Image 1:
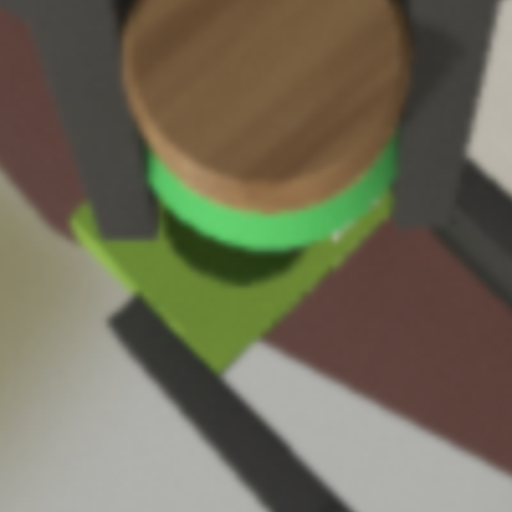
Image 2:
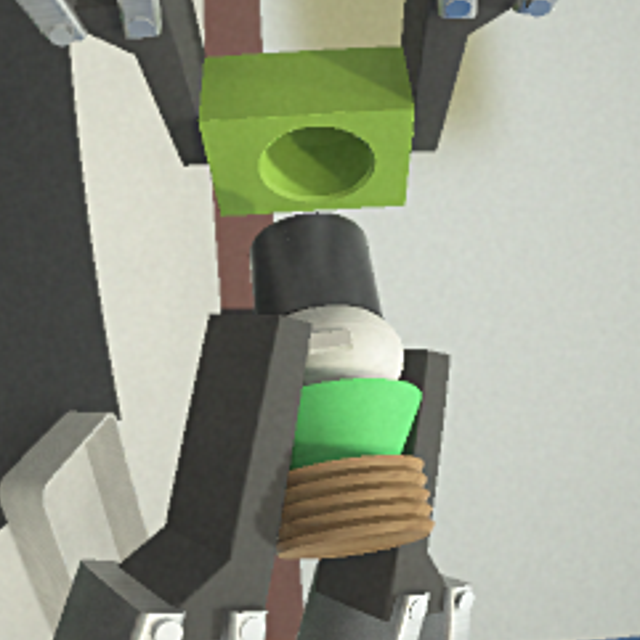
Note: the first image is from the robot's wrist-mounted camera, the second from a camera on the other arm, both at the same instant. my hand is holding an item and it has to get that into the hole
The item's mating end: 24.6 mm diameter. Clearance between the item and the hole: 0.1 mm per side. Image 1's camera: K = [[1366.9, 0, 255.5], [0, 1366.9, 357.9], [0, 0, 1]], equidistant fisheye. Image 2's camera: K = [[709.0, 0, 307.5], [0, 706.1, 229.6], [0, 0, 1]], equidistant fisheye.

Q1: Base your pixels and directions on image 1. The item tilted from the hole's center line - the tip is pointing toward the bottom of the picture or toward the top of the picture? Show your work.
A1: Tip at (275, 167)
50 mm back along its center line: (268, 80)
If it were straight, that would be at (312, 64)
The difference has a component of 16.7 px toward the bottom of the picture
At about 8.93 px/mm, that's 16.7 / 8.93 = 1.9 mm
Its rear end leans asin(1.9 / 50) = 2° that way, so its tip points toward the top of the picture
=> Up
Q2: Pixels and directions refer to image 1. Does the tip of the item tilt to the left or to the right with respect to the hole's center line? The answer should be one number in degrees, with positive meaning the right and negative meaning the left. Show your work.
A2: Tip at (275, 167)
50 mm back along its center line: (268, 80)
If it were straight, that would be at (312, 64)
The difference has a component of 43.4 px to the left
At about 9.36 px/mm, that's 43.4 / 9.36 = 4.6 mm
Its rear end leans asin(4.6 / 50) = 5° that way, so its tip points to the right
=> +5
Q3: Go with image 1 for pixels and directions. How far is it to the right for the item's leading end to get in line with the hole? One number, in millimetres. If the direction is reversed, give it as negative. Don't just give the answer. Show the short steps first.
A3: Tip at (275, 167), hole at (241, 202)
Gap along the axis ≈ 22.9 mm
Pushed straight in, it lands at (264, 199)
Its miss has a component of 22.6 px to the right
Scale that way ≈ 6.3 px/mm
Offset = 22.6 / 6.3 = 3.6 mm
=> -3.6
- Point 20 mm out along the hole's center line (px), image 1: (249, 174)
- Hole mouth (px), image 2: (317, 166)
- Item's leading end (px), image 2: (307, 244)
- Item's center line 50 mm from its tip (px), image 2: (344, 481)
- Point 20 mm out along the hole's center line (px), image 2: (321, 238)
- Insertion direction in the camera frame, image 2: [-0.04, -0.82, 0.58]
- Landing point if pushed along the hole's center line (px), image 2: (303, 161)
